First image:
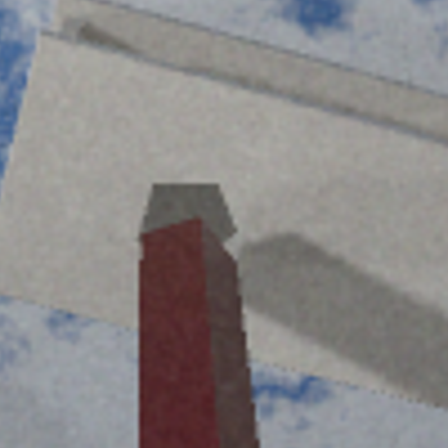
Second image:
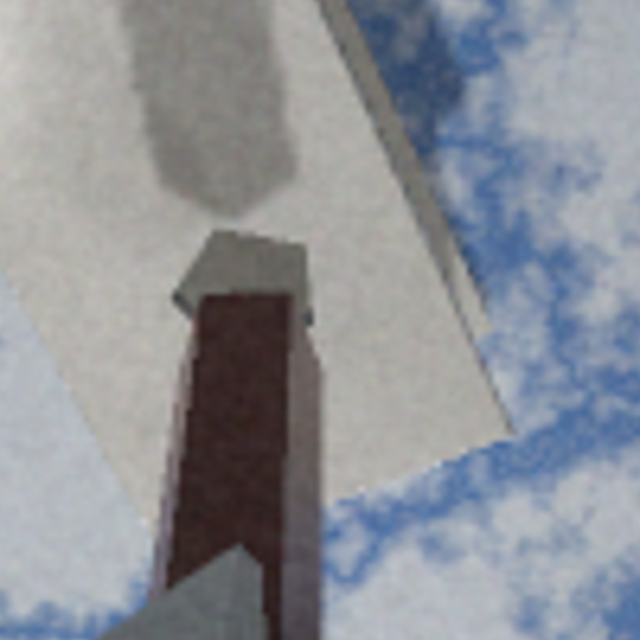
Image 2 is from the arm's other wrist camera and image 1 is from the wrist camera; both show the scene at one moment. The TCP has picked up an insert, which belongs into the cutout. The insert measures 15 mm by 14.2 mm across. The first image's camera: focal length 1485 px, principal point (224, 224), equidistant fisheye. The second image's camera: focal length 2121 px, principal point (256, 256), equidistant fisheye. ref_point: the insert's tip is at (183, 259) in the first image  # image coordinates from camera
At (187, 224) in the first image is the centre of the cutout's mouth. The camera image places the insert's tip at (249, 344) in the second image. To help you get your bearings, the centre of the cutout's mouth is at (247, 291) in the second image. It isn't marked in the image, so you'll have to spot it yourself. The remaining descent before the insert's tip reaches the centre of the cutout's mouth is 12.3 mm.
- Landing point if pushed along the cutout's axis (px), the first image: (186, 226)
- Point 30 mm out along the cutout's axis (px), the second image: (245, 431)

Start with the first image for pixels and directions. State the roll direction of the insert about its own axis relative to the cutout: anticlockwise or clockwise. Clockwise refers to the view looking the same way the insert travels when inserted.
Anticlockwise

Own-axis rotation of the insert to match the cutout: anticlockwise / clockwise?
Clockwise
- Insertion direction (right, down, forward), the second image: [0.00, -0.44, 0.90]
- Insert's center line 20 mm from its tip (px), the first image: (186, 322)
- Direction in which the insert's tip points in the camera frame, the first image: [-0.05, -0.41, 0.91]
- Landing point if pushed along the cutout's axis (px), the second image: (249, 290)
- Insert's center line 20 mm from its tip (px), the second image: (243, 431)

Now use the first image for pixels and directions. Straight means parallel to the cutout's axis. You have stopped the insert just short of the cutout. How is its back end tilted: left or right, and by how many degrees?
Right, 4°

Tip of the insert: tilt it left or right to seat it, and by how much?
Right by 4°
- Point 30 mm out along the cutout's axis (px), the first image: (178, 310)

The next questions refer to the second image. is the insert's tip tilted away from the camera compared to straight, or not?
yes

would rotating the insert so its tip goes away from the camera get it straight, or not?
no
